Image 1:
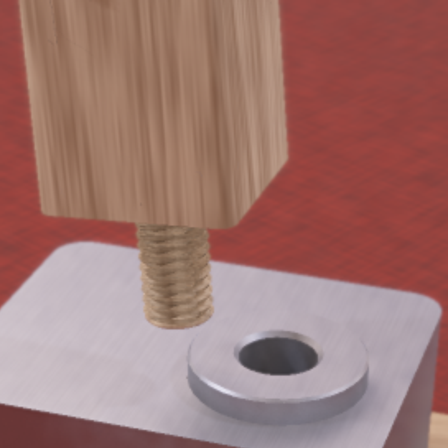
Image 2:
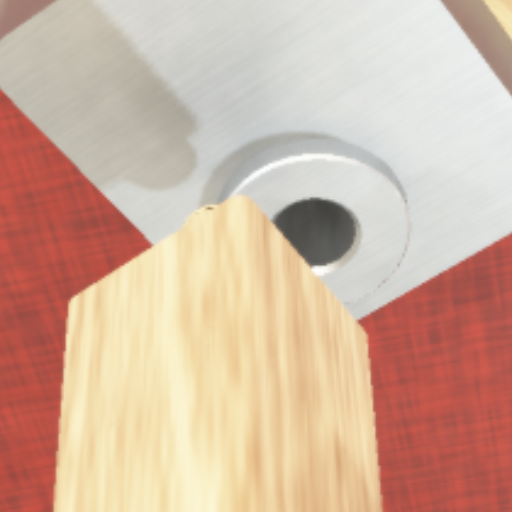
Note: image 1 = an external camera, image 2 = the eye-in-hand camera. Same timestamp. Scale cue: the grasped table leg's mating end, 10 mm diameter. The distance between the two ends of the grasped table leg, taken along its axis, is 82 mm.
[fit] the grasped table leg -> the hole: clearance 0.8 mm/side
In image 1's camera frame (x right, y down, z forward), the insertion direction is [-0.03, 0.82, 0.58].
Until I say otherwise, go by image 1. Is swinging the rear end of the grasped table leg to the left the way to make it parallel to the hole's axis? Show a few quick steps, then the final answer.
Tip at (179, 315)
30 mm back along its center line: (161, 106)
If it were straight, that would be at (176, 109)
The difference has a component of 15.3 px to the left
At about 7.74 px/mm, that's 15.3 / 7.74 = 2.0 mm
Its rear end leans asin(2.0 / 30) = 4° that way, so its tip points to the right
=> No

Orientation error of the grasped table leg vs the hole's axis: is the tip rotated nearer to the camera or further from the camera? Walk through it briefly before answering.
If it were straight, the grasped table leg would be seen about 61° from end-on
It's seen about 64° from end-on
Its rear end leans 64 - 61 = 3° further from the camera, so its tip points nearer to the camera
=> Nearer

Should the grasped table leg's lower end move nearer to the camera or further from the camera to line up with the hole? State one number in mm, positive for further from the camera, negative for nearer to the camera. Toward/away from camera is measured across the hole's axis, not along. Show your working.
Image 1: tip at (179, 315), hole at (278, 352)
Image 2: tip at (218, 235), hole at (313, 237)
Let g be the gap along the axis, d the offset away from image 1's camera, and s the offset to the right in image 1
s ≈ -14.2 mm
In image 1 it looks 4.8 mm out along the axis: 0.87 g + 0.5 d + 0.02 s = 4.8
In image 2 it looks -1.7 mm out along the axis: 0.61 g - 0.58 d + 0.54 s = -1.7
Solving: g = 7.3 mm, d = -2.6 mm
=> +2.6

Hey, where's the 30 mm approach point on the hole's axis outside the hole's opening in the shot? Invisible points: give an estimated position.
(284, 157)

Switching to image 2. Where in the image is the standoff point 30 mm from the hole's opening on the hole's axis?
(331, 386)

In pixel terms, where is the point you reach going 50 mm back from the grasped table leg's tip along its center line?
(220, 492)

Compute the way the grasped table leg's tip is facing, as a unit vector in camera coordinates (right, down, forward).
[-0.04, -0.59, 0.81]

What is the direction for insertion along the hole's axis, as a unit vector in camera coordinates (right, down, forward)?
[-0.06, -0.65, 0.76]

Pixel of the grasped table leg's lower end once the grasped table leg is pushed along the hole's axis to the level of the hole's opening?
(216, 201)

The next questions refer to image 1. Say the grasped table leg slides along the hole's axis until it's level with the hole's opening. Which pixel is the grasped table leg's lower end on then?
(179, 360)

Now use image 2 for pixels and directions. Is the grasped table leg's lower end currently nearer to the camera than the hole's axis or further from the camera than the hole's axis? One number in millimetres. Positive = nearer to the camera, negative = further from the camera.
+7.3
